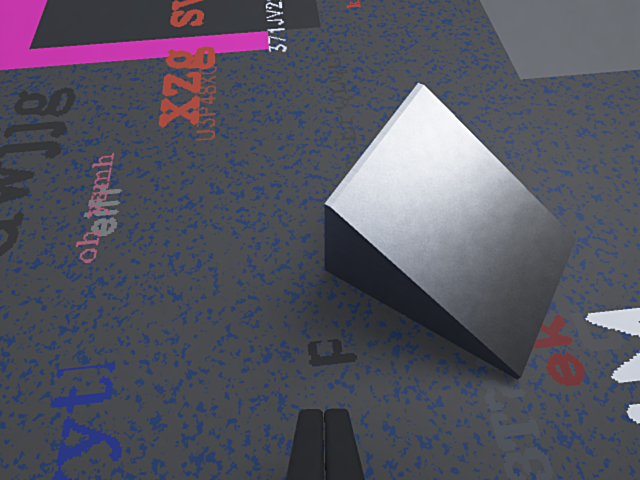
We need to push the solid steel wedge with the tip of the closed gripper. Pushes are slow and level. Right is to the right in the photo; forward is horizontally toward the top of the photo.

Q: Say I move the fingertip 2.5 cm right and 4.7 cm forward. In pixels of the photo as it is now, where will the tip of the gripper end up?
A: [410, 267]

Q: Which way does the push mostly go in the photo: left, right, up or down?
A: up

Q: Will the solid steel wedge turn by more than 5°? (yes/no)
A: no

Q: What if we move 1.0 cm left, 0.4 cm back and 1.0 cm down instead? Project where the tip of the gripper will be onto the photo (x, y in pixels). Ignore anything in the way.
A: [282, 468]
